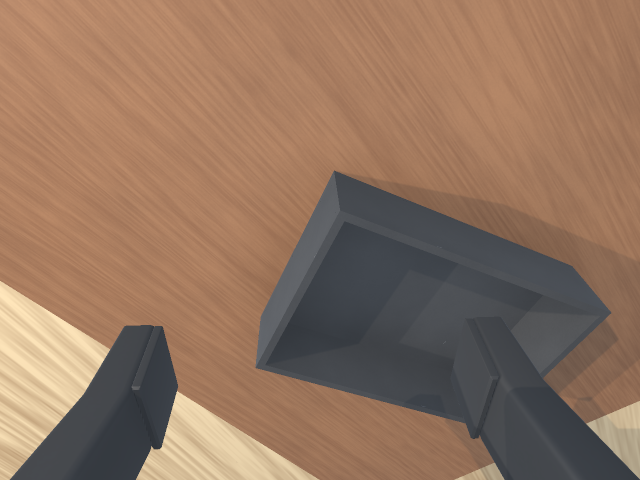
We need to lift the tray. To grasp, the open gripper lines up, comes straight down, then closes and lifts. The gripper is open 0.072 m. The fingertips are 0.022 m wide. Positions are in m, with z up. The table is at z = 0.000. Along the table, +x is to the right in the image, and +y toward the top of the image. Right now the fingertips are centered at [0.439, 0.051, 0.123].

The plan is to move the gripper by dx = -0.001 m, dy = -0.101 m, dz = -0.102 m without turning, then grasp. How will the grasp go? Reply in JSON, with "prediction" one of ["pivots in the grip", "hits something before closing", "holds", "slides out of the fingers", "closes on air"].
{"prediction": "holds"}

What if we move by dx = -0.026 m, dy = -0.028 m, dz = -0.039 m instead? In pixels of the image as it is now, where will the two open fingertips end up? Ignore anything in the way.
[136, 330] and [339, 325]
